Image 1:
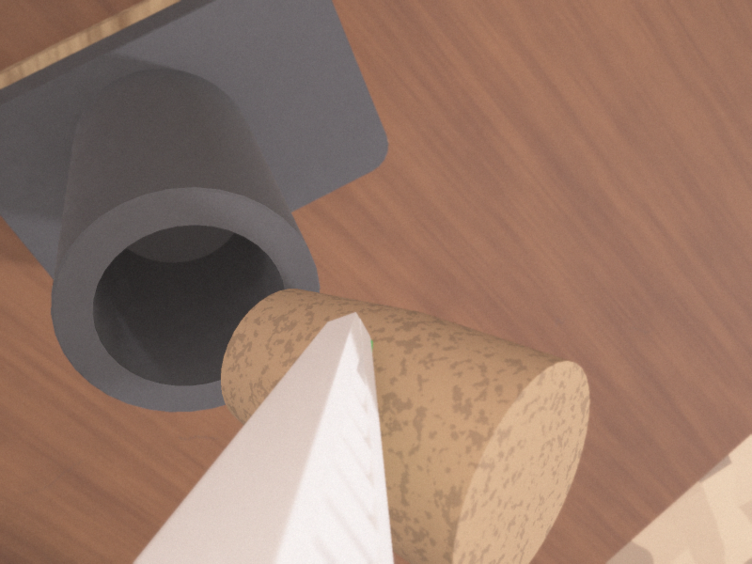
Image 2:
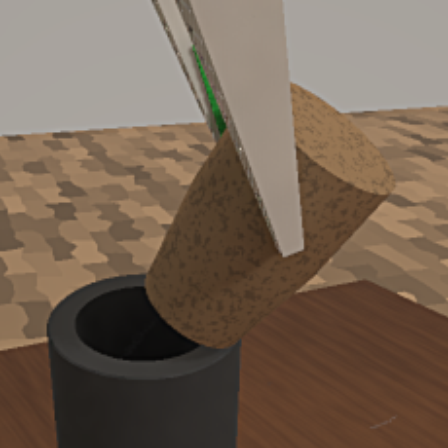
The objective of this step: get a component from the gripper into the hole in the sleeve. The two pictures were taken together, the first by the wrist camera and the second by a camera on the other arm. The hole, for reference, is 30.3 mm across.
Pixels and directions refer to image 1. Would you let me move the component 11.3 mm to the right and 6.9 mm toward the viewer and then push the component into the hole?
No. That move goes the wrong way. Swing the component's back end 32° to the left, pivoting on its tip. Shift the component 11.3 mm to the left and 6.9 mm toward the viewer. Then slide it straight in.
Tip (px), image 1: (278, 357)
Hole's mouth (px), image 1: (193, 310)
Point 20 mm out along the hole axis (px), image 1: (205, 384)
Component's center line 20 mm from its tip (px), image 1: (372, 404)
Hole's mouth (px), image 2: (144, 321)
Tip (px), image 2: (193, 306)
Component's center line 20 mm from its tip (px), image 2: (247, 236)
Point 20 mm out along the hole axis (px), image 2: (142, 239)
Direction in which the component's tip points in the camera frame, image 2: [-0.55, 0.64, 0.53]
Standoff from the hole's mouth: 9.0 mm
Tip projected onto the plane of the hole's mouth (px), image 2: (192, 343)
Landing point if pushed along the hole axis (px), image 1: (269, 327)
